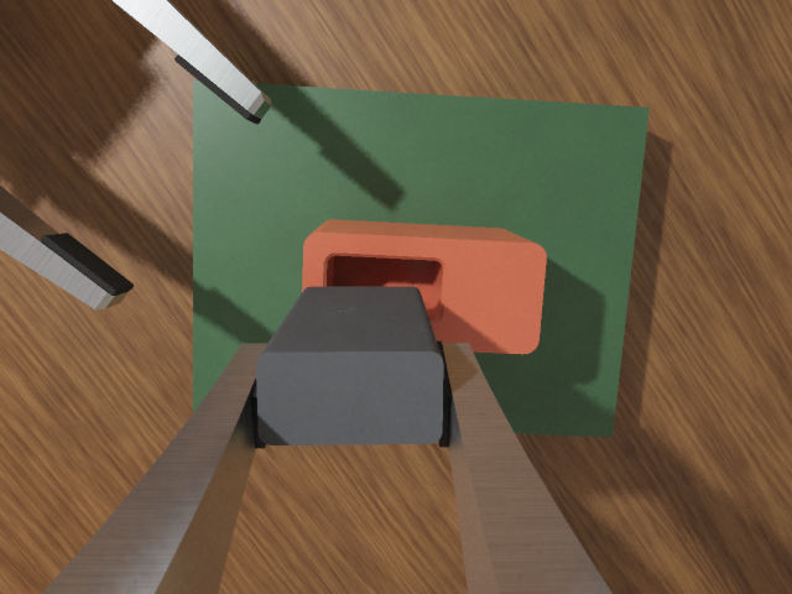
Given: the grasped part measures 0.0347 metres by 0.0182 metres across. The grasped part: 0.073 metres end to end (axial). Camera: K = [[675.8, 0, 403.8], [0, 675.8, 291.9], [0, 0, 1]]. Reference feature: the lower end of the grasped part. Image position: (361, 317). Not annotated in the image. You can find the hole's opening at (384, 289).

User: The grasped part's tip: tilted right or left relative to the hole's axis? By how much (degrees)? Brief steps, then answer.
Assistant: Tip at (361, 317)
50 mm back along its center line: (355, 364)
If it were straight, that would be at (355, 364)
The difference has a component of 0.0 px left
At about 4.54 px/mm, that's 0.0 / 4.54 = 0.0 mm
Its back end leans asin(0.0 / 50) = 0° that way
Answer: 0°
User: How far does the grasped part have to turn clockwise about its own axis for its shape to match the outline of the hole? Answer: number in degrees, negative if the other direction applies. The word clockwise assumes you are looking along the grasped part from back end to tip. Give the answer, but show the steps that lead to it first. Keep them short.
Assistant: Across its tip, its midline runs from (302, 317) to (420, 316)
Matched to the hole, that would run from (302, 314) to (420, 319)
So it's rolled about 3° counterclockwise
Answer: 3
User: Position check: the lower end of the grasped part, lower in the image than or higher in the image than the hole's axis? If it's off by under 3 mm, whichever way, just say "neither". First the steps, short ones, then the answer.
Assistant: Tip at (361, 317), hole at (384, 289)
Gap along the axis ≈ 6.8 mm
Pushed straight in, it lands at (362, 312)
Its miss has a component of 23.2 px toward the bottom of the picture
Scale that way ≈ 3.25 px/mm
Offset = 23.2 / 3.25 = 7.1 mm
Answer: Lower
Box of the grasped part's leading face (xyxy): [301, 286, 421, 347]
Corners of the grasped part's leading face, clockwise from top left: (301, 286), (421, 286), (420, 346), (303, 347)
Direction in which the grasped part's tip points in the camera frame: [-0.03, -0.17, 0.98]
